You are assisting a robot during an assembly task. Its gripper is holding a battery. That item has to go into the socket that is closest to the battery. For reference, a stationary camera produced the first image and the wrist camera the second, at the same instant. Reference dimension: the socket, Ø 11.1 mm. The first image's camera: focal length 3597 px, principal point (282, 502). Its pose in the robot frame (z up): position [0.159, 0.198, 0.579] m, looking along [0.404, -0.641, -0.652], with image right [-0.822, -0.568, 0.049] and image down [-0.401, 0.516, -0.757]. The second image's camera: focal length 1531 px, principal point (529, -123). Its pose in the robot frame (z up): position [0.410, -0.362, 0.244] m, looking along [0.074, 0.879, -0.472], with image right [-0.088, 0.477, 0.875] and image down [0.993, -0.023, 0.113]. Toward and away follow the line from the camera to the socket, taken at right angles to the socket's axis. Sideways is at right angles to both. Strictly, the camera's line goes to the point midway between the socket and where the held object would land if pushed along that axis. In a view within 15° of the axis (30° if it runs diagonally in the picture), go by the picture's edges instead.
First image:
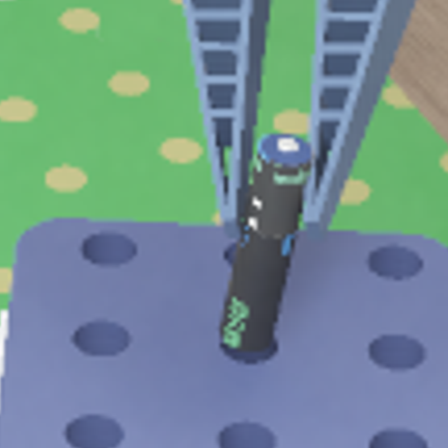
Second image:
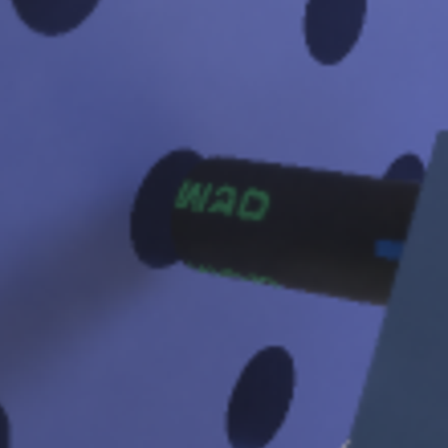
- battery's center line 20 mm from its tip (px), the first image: (263, 252)
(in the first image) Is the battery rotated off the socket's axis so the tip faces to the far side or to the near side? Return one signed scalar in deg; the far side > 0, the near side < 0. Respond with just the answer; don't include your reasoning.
0
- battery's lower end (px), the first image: (245, 336)
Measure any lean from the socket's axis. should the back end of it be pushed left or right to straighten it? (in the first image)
left
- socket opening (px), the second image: (172, 208)
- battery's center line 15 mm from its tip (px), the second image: (336, 233)
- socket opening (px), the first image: (249, 345)
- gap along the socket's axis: 3.1 mm
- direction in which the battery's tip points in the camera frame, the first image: [-0.18, 0.74, 0.65]
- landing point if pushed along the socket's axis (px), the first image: (244, 349)
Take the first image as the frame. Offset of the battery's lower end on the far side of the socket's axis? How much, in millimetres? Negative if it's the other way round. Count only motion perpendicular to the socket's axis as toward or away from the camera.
-1.2
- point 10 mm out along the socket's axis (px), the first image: (251, 303)
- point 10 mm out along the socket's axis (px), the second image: (258, 232)
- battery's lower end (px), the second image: (209, 213)
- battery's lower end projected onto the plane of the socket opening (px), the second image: (183, 205)
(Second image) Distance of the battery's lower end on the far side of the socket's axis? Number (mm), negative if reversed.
1.4
